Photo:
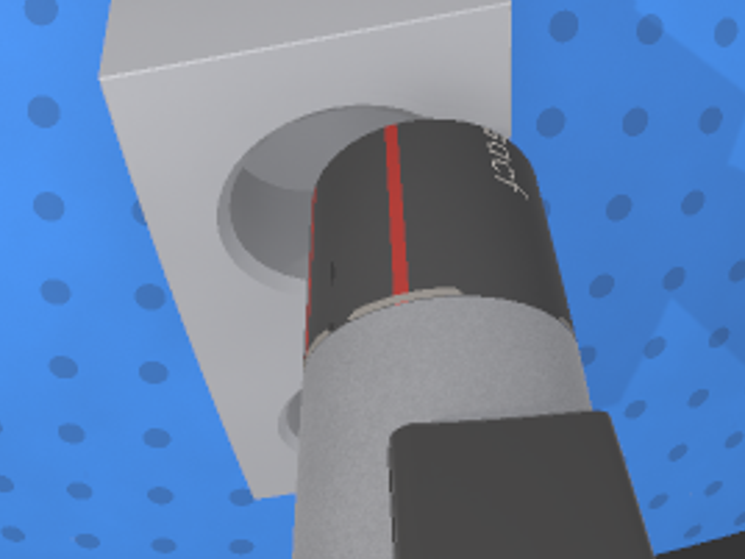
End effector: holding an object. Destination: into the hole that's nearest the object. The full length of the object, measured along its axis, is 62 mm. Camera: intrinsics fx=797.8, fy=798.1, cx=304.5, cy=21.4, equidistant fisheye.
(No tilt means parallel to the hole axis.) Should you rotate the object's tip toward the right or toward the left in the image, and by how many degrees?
Toward the left, 11°
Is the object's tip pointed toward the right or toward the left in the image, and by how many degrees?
Toward the right, 11°
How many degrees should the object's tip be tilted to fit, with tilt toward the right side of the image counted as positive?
-11°
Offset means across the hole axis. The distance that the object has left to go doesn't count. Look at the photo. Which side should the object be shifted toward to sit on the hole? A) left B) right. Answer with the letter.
A
